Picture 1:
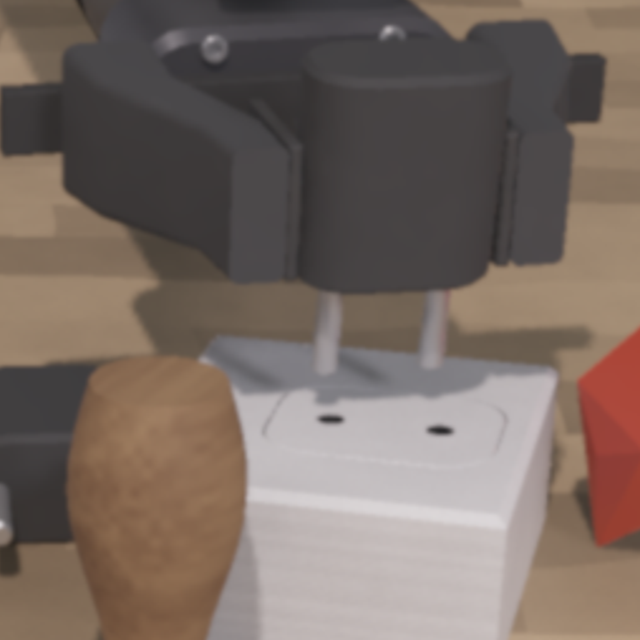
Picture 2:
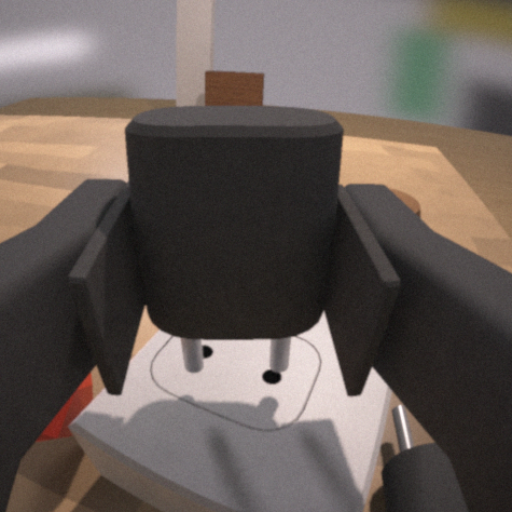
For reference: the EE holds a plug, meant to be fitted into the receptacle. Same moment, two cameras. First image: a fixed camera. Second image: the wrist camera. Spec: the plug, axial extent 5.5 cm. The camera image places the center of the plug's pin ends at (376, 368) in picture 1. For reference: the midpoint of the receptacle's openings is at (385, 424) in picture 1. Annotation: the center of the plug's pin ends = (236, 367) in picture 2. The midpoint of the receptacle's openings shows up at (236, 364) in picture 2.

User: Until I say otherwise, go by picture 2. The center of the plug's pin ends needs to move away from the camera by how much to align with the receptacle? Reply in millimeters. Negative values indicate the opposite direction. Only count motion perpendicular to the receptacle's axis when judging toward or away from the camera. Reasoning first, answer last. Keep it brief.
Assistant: Picture 2: tip at (236, 367), receptacle at (236, 364)
Picture 1: tip at (376, 368), receptacle at (385, 424)
Let g be the gap along the axis, d the offset away from picture 2's camera, and s the offset to the right in picture 2
s ≈ 0.0 mm
In picture 2 it looks -0.8 mm out along the axis: 0.63 g + 0.78 d = -0.8
In picture 1 it looks 9.7 mm out along the axis: 0.93 g - 0.36 d - 0.11 s = 9.7
Solving: g = 7.6 mm, d = -7.2 mm
Answer: 7.2
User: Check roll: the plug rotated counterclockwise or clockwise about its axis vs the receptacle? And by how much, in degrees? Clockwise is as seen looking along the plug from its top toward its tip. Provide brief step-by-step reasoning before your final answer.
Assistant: Across its tip, its midline runs from (185, 367) to (288, 366)
Matched to the receptacle, that would run from (192, 351) to (285, 383)
So it's rolled about 26° counterclockwise
Answer: Counterclockwise, 26 degrees
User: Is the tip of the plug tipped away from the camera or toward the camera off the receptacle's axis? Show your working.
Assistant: Tip at (236, 367)
50 mm back along its center line: (234, 146)
If it were straight, that would be at (239, 152)
The difference has a component of 6.4 px away from the camera
At about 1.99 px/mm, that's 6.4 / 1.99 = 3.2 mm
Its top leans asin(3.2 / 50) = 4° that way, so its tip points toward the camera
Answer: Toward
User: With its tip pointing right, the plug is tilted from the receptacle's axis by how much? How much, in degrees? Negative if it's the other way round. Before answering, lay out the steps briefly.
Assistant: Tip at (236, 367)
50 mm back along its center line: (234, 146)
If it were straight, that would be at (239, 152)
The difference has a component of 5.8 px left
At about 6.39 px/mm, that's 5.8 / 6.39 = 0.9 mm
Its top leans asin(0.9 / 50) = 1° that way, so its tip points right
Answer: 1
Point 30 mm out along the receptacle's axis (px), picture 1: (395, 258)
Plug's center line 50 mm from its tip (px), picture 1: (404, 88)
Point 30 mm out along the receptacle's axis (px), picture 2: (237, 271)
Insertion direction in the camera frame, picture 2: [-0.05, 0.91, 0.40]
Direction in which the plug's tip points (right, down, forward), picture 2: [-0.02, 0.94, 0.34]
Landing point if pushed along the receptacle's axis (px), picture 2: (236, 387)
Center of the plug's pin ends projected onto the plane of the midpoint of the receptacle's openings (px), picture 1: (374, 409)
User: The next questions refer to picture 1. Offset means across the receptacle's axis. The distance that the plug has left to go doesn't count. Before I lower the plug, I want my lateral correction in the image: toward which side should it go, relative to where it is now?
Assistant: The right.
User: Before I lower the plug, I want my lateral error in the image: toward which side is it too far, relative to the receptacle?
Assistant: The left.
